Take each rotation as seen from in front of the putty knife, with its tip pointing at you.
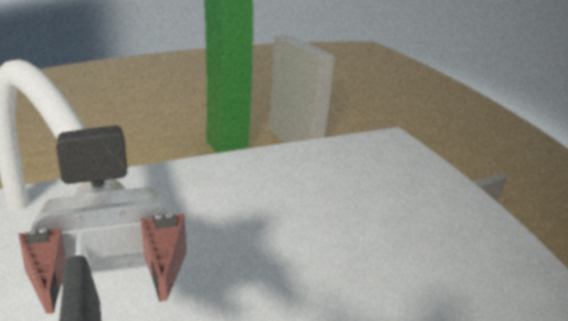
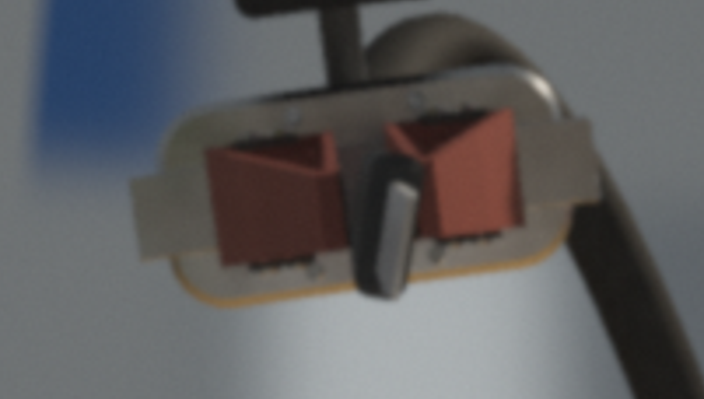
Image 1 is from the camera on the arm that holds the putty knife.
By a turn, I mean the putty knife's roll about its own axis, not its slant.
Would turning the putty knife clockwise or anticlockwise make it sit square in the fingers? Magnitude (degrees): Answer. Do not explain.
16.7° anticlockwise
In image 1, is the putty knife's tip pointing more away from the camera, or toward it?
Away
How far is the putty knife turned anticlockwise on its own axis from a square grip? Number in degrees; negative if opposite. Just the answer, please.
-16.7
